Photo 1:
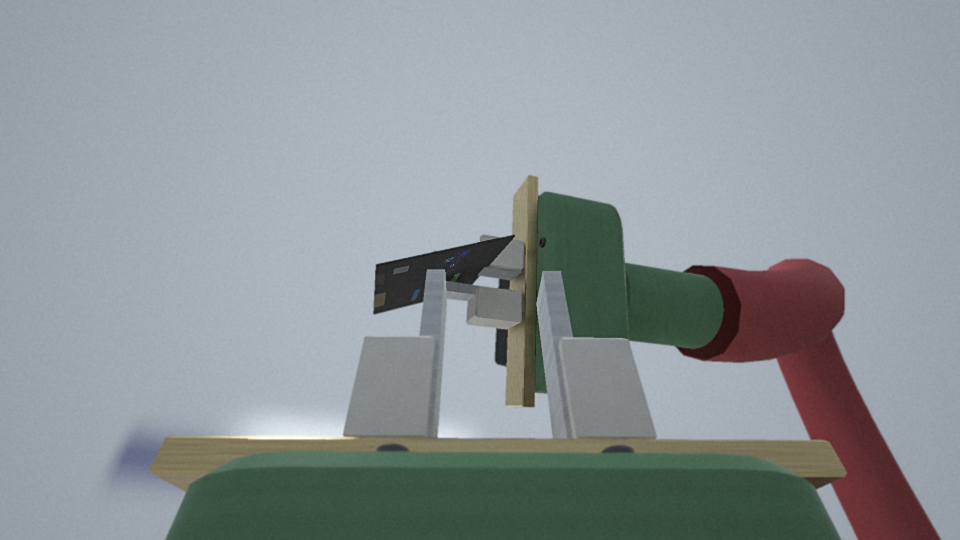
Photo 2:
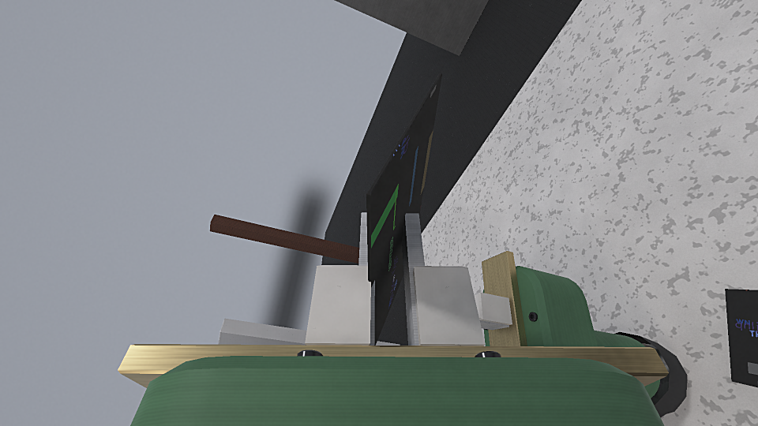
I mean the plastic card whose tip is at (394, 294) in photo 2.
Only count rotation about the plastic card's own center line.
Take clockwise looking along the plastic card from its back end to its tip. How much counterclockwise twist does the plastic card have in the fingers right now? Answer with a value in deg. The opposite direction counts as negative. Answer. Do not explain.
-22

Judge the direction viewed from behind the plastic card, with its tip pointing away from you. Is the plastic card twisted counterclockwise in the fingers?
No
